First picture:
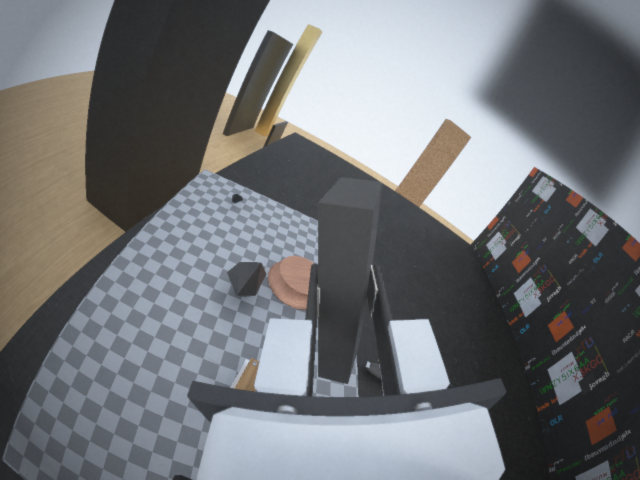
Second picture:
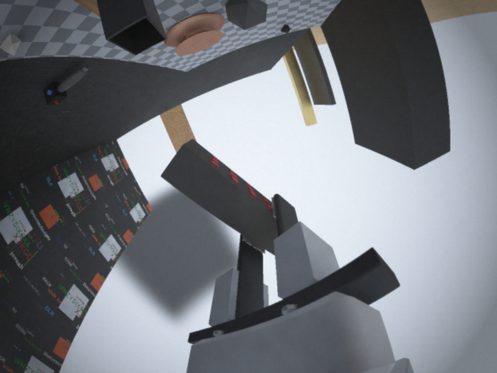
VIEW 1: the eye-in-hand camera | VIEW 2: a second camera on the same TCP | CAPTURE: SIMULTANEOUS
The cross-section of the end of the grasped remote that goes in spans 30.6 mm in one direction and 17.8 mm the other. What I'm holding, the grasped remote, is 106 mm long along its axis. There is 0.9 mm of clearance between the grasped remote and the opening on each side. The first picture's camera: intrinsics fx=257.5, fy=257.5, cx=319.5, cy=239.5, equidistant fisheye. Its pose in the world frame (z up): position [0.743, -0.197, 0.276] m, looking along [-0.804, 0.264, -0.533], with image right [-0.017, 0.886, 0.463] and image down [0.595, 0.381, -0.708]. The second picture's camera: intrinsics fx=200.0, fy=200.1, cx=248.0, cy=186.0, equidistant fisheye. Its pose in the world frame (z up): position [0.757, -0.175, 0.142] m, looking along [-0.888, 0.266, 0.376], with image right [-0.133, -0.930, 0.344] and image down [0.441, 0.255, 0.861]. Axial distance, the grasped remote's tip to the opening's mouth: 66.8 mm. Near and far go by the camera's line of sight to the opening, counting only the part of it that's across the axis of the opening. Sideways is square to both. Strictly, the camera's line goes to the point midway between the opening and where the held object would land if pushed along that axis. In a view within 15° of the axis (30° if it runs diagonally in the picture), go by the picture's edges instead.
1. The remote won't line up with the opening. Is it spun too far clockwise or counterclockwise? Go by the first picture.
It's spun 3.3° too far clockwise.
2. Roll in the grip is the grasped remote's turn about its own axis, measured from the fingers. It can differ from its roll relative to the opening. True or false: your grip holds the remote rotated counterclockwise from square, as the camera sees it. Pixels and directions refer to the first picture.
False
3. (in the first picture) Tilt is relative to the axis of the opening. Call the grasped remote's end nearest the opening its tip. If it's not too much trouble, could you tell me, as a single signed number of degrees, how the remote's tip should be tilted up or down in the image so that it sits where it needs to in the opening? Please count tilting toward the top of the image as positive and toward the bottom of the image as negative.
+7.0°
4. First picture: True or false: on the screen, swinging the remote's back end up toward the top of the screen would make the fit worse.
True
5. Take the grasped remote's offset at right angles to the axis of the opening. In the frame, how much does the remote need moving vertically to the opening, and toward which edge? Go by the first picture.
2.7 mm, toward the top edge
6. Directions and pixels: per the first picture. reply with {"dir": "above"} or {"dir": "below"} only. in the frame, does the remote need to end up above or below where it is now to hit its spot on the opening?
{"dir": "above"}
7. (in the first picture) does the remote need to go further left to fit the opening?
yes
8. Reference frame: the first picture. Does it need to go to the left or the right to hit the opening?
left
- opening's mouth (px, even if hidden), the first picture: [292, 387]
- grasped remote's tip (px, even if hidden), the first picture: [339, 360]
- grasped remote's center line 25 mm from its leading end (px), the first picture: [342, 335]
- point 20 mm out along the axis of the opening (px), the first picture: [303, 380]
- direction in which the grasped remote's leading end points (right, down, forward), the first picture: [0.00, 0.87, 0.50]
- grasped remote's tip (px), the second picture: [177, 154]
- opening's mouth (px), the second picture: [140, 38]
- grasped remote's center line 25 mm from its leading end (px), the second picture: [216, 184]
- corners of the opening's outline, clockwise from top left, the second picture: [109, 39], [146, 17], [165, 39], [136, 54]
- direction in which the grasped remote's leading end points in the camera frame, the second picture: [-0.74, -0.59, -0.31]
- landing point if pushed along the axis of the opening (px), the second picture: [132, 41]
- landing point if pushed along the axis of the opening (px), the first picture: [296, 391]
